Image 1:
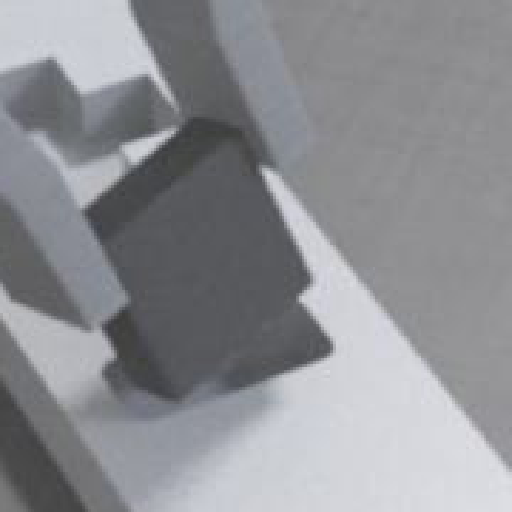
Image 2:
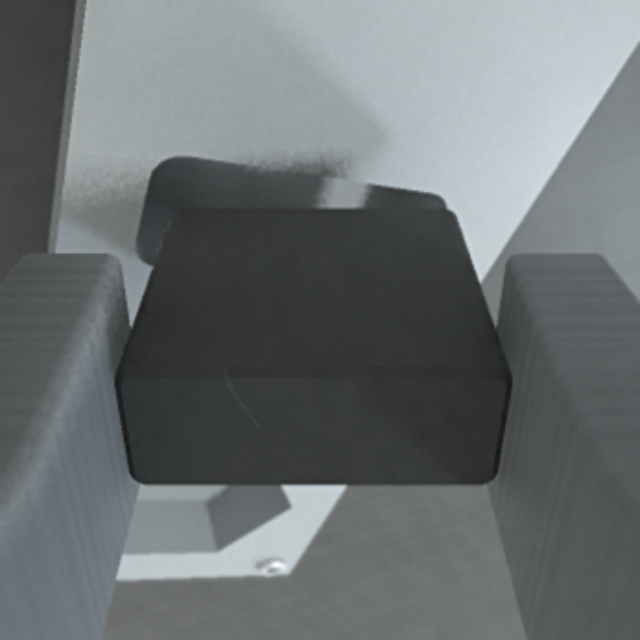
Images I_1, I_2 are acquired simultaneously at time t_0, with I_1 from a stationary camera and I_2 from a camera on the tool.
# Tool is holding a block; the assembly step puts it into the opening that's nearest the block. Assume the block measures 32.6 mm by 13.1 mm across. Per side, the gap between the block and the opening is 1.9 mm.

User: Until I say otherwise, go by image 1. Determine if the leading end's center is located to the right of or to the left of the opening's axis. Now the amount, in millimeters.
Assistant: 1.3 mm right

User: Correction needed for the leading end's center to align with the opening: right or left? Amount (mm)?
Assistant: 1.3 mm left

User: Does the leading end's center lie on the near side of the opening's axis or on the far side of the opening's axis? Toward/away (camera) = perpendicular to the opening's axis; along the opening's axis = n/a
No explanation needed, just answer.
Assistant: Far side

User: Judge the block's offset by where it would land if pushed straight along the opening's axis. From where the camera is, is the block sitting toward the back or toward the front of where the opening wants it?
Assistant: back

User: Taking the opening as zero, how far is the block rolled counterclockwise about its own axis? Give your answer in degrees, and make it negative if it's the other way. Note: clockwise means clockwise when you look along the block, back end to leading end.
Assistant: +17

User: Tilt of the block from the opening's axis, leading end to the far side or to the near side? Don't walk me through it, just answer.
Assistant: Near side

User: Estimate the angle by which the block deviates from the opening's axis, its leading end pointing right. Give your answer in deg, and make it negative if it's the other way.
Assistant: +19

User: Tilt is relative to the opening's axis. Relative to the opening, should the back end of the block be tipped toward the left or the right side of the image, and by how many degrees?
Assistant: Toward the right side, 19 degrees

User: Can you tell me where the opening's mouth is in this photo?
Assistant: (218, 359)

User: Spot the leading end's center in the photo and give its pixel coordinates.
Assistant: (224, 334)

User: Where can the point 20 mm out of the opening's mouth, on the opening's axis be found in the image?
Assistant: (210, 264)

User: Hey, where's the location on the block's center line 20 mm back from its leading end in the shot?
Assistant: (175, 238)

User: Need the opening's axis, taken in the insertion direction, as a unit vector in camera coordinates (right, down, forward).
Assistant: [0.05, 0.73, 0.68]

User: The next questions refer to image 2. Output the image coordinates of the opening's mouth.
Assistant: (294, 230)

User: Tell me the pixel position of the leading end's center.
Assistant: (313, 257)

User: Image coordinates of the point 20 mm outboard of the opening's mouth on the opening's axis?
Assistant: (326, 361)

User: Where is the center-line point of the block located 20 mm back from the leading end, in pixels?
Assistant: (313, 355)

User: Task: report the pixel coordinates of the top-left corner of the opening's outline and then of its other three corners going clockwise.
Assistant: (155, 151), (457, 196), (402, 292), (130, 265)

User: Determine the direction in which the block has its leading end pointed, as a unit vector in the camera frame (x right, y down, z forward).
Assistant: [0.00, -0.55, 0.83]

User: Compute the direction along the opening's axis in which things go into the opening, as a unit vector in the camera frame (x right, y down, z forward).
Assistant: [-0.18, -0.76, 0.62]

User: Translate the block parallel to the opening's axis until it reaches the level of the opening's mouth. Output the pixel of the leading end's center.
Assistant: (306, 231)

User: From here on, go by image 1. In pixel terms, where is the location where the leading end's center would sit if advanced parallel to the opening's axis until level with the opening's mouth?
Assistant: (226, 355)
